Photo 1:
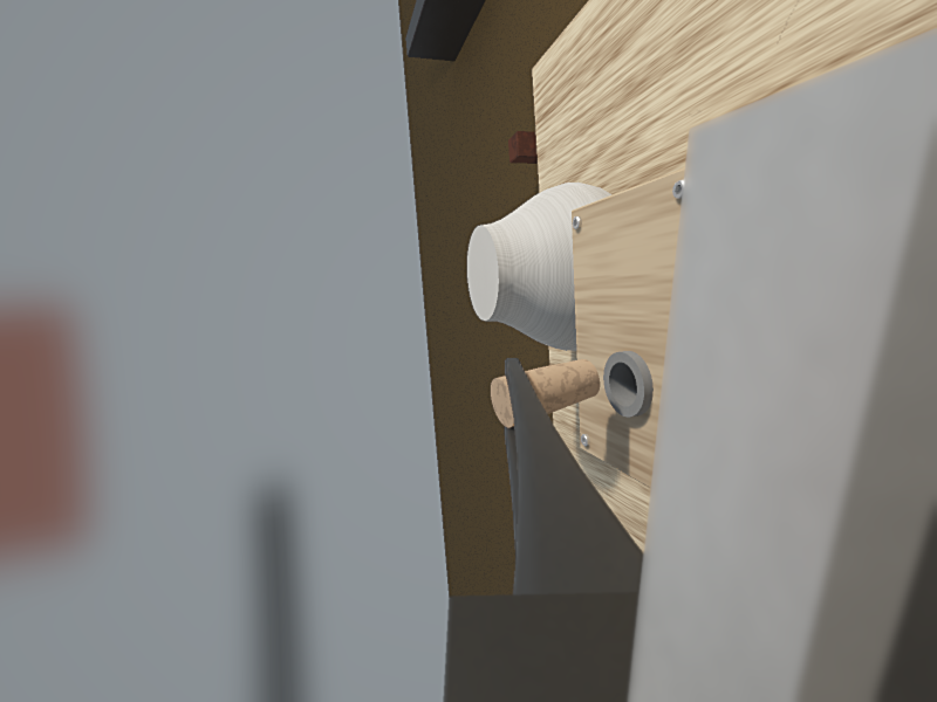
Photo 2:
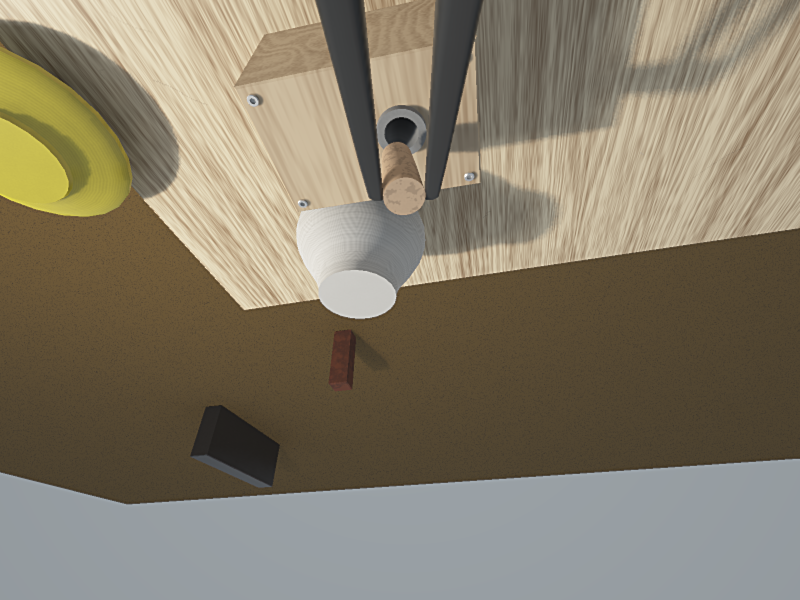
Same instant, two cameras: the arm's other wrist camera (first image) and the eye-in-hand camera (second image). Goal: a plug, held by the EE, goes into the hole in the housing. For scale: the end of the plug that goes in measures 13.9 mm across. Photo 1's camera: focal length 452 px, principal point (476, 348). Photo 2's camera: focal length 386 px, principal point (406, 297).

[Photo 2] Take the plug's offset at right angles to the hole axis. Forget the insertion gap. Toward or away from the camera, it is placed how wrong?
Too far away from the camera

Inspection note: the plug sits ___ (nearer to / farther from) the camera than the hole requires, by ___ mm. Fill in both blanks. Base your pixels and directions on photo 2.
Farther from, 4.1 mm

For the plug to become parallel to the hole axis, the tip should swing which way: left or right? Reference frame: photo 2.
Right

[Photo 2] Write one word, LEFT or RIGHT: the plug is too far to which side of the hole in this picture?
LEFT

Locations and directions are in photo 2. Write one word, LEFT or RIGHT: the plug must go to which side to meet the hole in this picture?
RIGHT

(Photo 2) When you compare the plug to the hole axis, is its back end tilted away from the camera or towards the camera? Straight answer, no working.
Towards

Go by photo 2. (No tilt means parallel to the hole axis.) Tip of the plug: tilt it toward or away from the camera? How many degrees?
Toward, 6.0°

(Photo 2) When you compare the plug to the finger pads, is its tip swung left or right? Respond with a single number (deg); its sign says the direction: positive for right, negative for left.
-5.2
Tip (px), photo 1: (587, 377)
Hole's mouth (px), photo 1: (622, 384)
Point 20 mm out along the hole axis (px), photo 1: (566, 392)
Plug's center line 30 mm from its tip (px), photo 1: (503, 402)
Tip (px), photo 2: (396, 156)
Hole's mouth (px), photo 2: (401, 134)
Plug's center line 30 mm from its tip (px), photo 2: (404, 196)
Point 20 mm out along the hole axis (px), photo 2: (401, 161)
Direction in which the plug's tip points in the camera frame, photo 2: [-0.11, -0.71, 0.69]
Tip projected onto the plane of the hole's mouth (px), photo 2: (396, 143)
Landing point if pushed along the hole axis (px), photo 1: (615, 374)

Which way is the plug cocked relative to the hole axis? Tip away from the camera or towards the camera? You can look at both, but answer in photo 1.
Away
